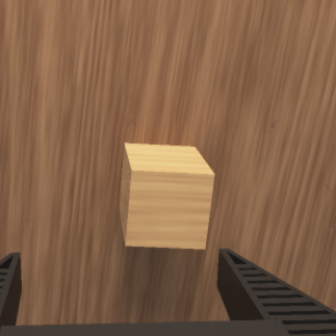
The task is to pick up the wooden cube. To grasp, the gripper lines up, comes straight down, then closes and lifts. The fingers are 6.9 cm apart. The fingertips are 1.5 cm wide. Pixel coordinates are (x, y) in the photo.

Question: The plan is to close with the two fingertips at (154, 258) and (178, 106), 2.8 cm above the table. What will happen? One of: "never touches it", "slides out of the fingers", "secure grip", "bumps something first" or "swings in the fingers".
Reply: secure grip
